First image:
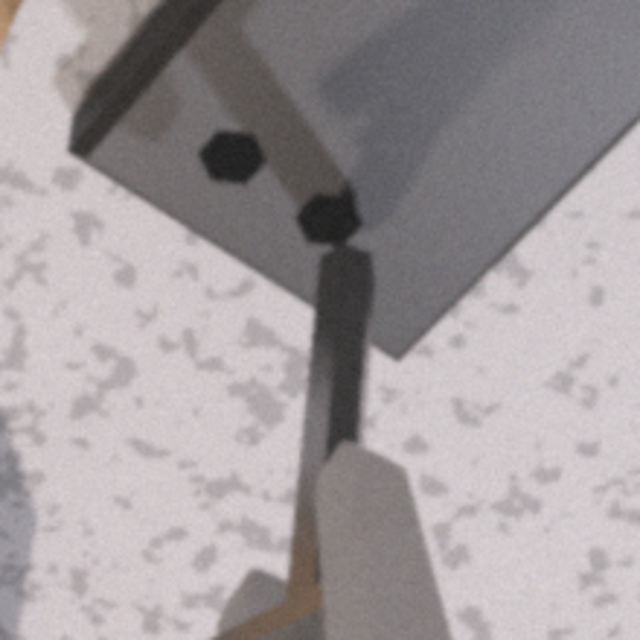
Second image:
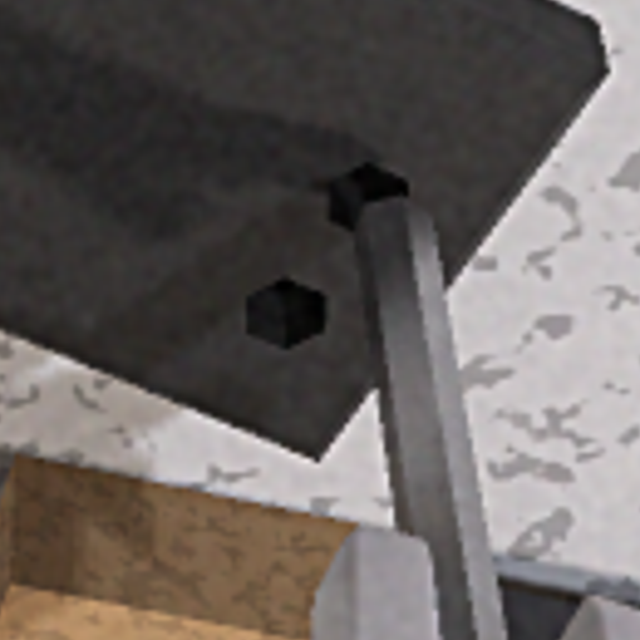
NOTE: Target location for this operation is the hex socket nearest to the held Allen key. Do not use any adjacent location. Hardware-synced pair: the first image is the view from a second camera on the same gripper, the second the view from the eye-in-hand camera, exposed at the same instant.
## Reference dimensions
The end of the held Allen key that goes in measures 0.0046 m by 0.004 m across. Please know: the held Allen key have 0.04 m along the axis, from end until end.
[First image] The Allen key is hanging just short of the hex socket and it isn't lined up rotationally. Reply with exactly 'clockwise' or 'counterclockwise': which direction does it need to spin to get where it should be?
counterclockwise
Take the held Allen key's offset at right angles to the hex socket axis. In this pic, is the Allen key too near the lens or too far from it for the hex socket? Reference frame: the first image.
Too far
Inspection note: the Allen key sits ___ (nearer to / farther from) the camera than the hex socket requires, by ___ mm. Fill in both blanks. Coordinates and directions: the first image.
Farther from, 1.3 mm
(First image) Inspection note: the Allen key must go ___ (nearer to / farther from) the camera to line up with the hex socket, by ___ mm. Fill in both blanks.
Nearer to, 1.3 mm
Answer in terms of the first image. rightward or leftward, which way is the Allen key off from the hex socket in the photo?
rightward
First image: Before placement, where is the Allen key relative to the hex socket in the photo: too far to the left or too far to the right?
It's too far to the right.
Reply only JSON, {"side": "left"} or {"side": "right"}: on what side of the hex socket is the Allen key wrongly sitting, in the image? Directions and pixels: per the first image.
{"side": "right"}
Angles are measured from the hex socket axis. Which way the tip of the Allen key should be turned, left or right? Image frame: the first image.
It should be turned to the left.
